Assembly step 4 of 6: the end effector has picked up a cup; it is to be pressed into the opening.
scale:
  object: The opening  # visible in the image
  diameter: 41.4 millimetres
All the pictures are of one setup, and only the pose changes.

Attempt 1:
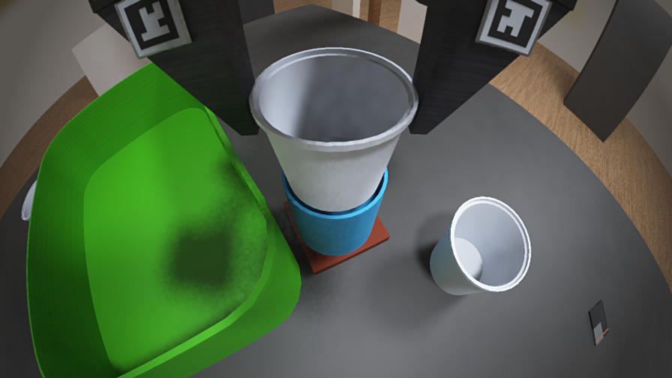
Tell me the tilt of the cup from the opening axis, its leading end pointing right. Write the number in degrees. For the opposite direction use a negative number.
0

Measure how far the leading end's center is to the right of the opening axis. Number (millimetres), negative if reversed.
0

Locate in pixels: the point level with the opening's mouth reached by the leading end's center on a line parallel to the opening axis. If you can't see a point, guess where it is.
(334, 171)

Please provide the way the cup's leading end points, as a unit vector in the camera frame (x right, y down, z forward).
[0.00, 0.53, 0.85]

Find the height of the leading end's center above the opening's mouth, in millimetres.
1 mm

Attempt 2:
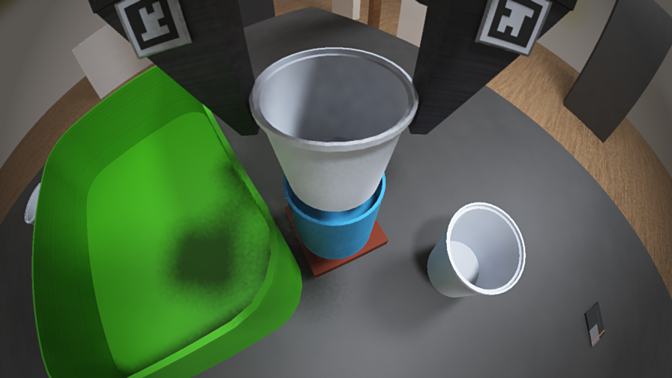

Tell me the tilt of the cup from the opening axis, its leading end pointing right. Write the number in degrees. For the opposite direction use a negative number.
0

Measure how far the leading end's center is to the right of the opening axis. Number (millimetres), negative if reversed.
0

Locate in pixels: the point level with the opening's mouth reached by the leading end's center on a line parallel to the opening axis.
(334, 177)

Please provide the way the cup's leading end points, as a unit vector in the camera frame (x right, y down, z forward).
[0.00, 0.53, 0.85]

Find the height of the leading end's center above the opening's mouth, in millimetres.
6 mm

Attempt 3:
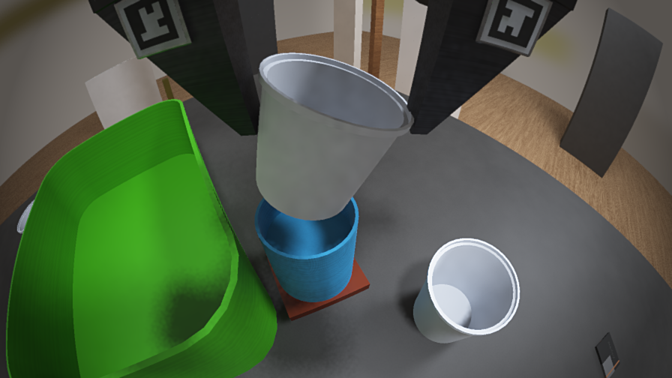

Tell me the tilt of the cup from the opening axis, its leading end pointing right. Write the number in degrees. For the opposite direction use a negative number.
-19

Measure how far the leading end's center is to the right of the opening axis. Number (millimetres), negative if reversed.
1

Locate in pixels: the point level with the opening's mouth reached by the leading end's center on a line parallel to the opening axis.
(307, 204)

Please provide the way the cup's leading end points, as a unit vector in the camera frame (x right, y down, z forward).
[-0.33, 0.67, 0.67]

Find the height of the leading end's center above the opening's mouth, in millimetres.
14 mm

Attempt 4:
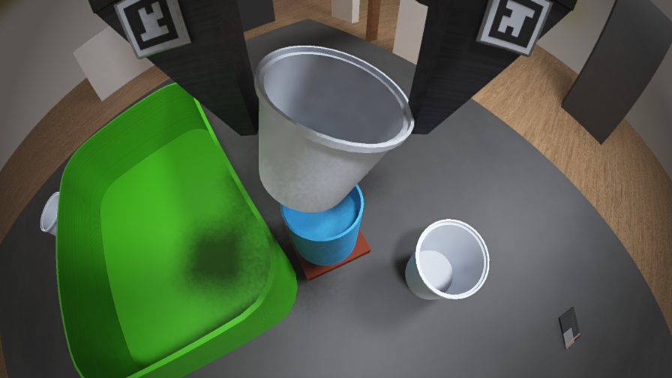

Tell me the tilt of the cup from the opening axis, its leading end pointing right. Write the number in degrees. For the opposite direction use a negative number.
-19

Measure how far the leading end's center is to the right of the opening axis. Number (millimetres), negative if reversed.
-5

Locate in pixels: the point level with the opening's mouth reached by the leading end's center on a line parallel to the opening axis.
(312, 208)

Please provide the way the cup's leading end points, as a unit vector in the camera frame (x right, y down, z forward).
[-0.32, 0.53, 0.78]

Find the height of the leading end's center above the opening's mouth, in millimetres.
33 mm

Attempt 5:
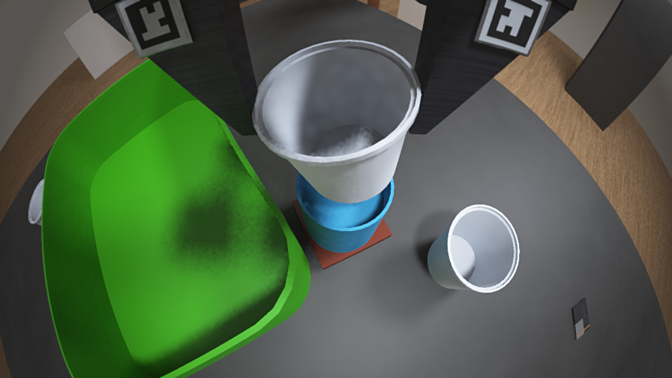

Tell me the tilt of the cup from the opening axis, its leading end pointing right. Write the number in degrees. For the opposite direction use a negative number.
10

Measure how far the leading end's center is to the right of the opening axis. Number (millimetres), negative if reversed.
1

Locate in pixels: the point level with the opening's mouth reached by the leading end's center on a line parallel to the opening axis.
(348, 172)

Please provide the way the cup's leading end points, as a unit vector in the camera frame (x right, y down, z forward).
[0.17, 0.39, 0.91]

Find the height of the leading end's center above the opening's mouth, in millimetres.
11 mm

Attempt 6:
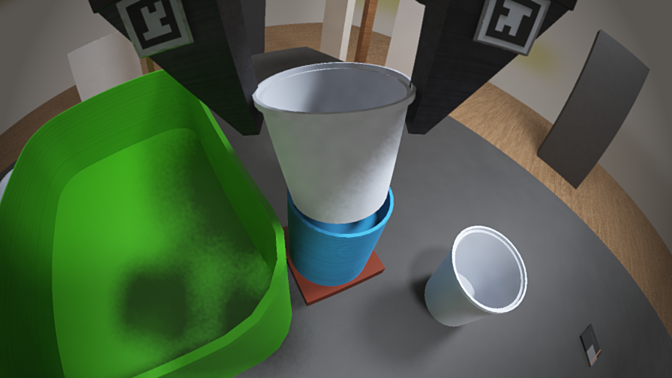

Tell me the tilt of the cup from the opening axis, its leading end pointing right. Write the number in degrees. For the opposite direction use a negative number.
10

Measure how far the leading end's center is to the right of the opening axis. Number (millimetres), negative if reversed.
-1

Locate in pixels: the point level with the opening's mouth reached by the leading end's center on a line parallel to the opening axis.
(337, 193)

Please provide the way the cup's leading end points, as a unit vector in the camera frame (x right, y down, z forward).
[0.04, 0.74, 0.67]

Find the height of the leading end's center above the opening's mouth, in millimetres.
4 mm

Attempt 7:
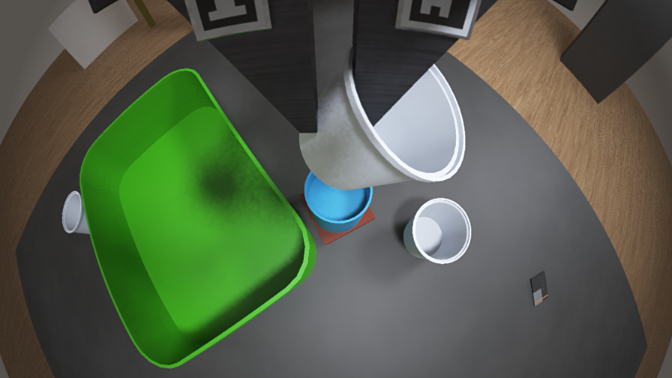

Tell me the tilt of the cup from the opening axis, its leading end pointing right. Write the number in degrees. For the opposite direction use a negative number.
-30

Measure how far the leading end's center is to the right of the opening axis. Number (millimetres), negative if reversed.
0

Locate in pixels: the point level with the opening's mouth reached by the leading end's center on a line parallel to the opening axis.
(338, 189)

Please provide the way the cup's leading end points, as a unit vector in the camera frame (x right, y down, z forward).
[-0.50, 0.18, 0.84]

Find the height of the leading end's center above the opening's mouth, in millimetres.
62 mm

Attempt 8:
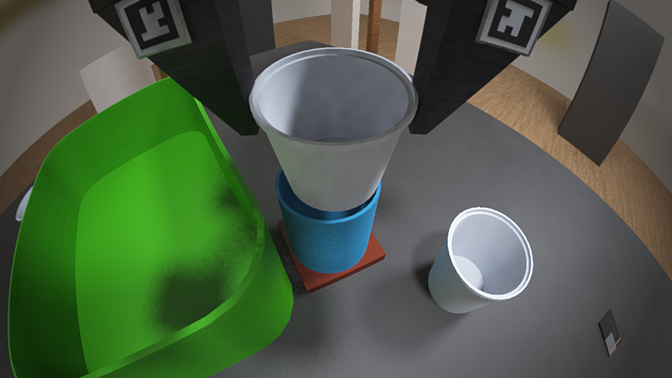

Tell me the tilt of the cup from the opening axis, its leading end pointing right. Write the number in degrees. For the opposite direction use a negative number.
1

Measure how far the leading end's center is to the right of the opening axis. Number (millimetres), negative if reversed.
3

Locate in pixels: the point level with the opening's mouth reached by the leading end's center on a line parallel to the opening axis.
(334, 176)

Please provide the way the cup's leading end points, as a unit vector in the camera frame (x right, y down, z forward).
[0.00, 0.53, 0.85]

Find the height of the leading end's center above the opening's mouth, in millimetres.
4 mm
